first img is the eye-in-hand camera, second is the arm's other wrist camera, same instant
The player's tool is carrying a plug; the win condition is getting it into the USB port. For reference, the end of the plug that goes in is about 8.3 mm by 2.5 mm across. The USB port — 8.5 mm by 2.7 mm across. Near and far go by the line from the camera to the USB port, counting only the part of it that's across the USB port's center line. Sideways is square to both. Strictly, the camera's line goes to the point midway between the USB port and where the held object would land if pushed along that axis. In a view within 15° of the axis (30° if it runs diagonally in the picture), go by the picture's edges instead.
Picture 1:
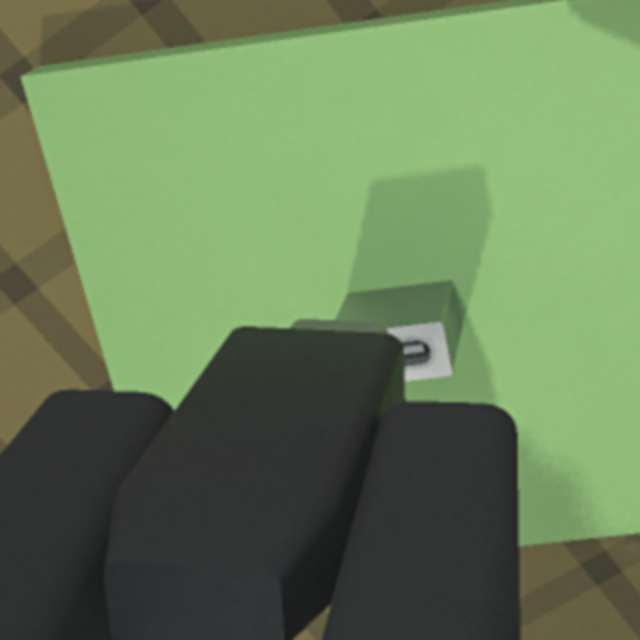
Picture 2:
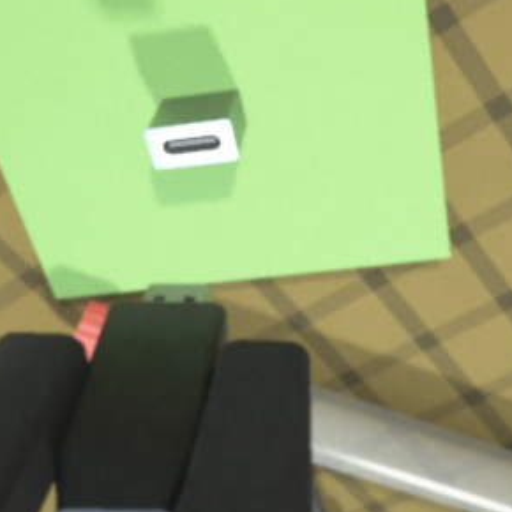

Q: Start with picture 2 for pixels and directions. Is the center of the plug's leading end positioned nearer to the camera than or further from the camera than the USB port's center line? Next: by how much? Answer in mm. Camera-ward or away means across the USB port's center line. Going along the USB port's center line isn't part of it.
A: further, 10 mm
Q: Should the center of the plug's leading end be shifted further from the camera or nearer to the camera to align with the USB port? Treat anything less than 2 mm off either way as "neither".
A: nearer
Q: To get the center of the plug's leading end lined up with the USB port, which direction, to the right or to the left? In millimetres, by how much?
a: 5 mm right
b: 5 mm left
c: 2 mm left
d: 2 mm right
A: b
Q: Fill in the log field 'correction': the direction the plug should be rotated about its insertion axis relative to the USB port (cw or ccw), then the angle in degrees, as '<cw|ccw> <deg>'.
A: ccw 10
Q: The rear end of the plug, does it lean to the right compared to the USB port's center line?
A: yes
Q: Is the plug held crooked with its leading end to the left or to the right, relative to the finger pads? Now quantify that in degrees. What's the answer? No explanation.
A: left, 2°
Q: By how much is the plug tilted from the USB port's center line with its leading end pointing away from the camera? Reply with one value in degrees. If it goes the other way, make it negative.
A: 1
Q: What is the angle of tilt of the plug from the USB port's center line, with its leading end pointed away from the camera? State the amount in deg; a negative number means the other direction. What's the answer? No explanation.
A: 1
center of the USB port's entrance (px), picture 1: (389, 355)
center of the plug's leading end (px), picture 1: (340, 332)
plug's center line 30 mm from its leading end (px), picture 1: (223, 555)
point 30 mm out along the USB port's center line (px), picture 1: (327, 534)
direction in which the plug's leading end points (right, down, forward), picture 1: [0.06, -0.34, 0.94]
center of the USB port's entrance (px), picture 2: (191, 144)
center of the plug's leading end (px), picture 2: (179, 290)
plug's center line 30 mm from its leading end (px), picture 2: (128, 485)
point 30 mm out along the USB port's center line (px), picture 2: (138, 276)
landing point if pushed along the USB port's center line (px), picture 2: (204, 213)
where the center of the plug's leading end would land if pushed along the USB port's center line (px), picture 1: (376, 251)
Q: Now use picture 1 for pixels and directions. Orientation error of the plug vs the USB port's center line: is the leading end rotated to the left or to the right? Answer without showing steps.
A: right
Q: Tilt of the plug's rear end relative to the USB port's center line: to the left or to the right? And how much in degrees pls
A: left, 2°
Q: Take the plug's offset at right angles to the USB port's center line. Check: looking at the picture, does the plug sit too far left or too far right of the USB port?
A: Too far left
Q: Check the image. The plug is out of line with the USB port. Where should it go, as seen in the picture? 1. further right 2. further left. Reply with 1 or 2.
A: 1
